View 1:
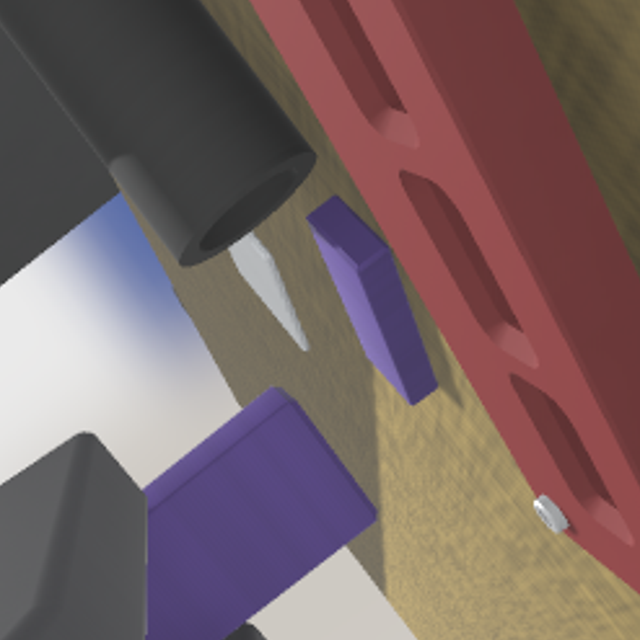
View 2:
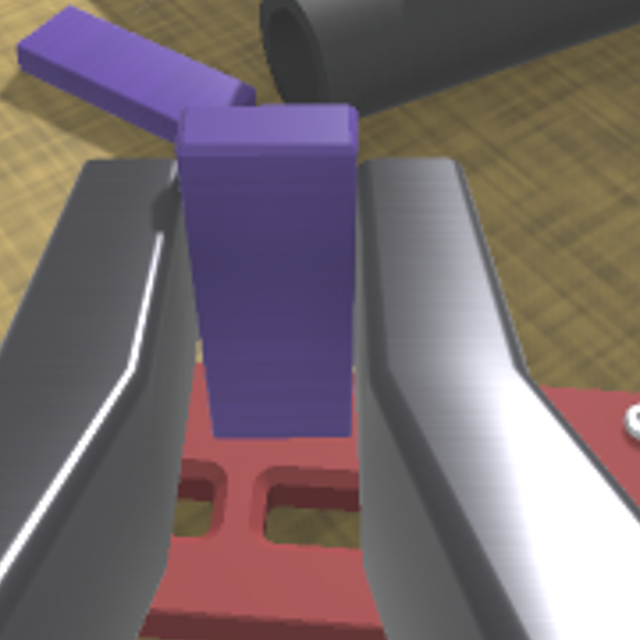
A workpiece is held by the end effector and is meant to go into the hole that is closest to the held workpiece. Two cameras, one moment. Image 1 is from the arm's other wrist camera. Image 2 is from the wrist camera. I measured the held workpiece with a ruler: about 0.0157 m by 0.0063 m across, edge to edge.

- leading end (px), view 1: (330, 449)
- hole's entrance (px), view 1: (468, 270)
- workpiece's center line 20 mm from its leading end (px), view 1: (166, 577)
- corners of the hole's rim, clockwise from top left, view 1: (406, 182), (446, 199), (530, 357), (488, 332)
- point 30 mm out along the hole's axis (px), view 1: (205, 468)
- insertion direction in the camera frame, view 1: [0.80, -0.59, -0.11]
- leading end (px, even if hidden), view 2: (282, 418)
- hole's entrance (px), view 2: (335, 510)
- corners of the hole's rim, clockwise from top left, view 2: (267, 476), (406, 485), (405, 545), (261, 535)
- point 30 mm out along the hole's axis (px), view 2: (342, 366)
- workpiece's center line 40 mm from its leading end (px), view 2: (269, 166)
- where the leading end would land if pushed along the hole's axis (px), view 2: (283, 505)
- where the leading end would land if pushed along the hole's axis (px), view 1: (498, 325)
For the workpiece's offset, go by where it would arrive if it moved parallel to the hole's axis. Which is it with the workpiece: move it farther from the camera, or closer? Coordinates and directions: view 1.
Move it closer to the camera, 3.2 mm.
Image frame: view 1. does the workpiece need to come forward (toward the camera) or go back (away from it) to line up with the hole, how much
forward, 3.2 mm
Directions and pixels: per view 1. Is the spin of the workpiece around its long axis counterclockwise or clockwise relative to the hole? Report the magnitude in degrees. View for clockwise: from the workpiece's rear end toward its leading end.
counterclockwise, 4°
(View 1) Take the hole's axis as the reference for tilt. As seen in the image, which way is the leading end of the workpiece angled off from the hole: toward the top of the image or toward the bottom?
top
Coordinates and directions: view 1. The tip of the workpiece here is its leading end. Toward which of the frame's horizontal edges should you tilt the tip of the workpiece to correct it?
Toward the bottom edge
